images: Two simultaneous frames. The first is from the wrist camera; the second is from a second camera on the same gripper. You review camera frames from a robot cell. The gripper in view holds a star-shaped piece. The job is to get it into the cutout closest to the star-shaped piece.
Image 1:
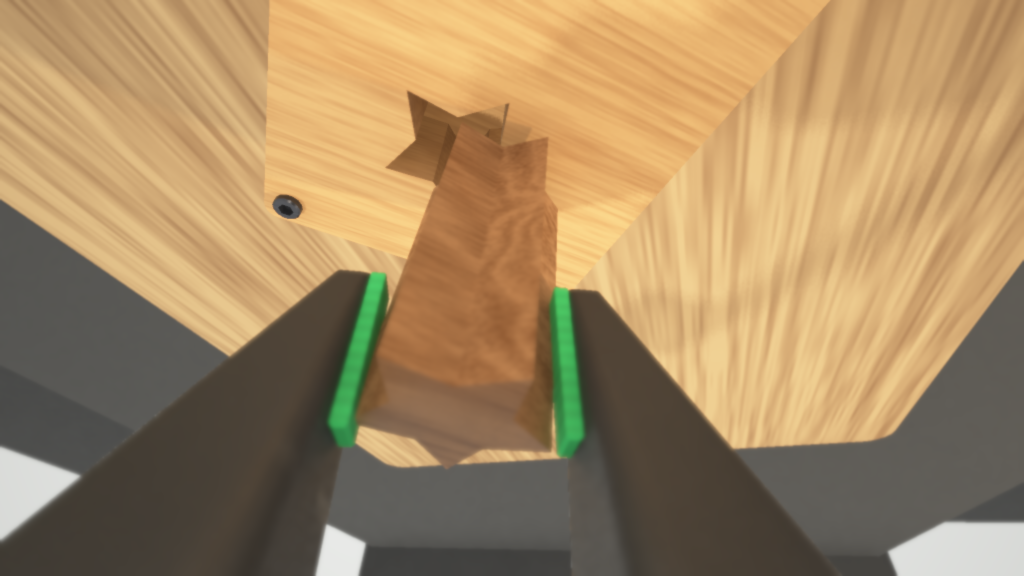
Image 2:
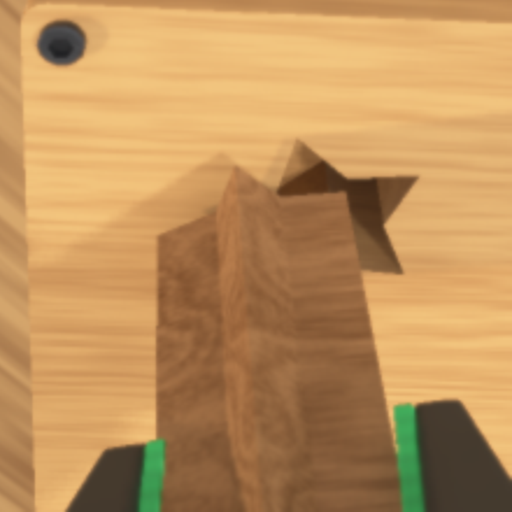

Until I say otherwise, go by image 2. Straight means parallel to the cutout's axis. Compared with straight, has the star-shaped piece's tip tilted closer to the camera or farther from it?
Closer to the camera.
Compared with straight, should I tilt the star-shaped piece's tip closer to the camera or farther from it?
Farther from the camera.
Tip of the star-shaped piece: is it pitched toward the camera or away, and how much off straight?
Toward, 5°
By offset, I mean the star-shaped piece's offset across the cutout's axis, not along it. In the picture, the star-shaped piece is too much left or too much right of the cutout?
Too much left
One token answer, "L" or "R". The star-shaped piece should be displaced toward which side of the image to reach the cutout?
R
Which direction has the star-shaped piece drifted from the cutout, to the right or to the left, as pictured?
It has drifted to the left.
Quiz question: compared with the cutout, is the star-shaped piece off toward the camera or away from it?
Toward it
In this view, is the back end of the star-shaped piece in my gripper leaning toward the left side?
No
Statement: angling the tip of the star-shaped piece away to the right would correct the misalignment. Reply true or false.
true
